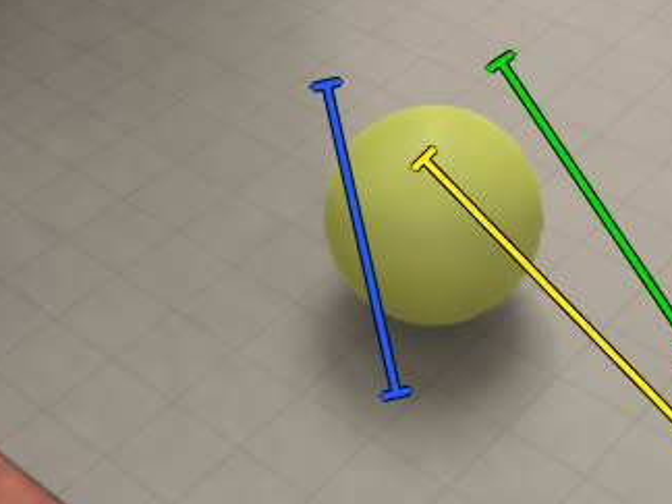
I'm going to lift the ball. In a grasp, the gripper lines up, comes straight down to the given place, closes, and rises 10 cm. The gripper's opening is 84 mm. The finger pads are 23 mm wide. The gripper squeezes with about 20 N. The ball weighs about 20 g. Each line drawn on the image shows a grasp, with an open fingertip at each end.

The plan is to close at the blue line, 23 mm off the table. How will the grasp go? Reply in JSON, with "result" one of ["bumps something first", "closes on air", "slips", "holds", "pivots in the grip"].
{"result": "holds"}
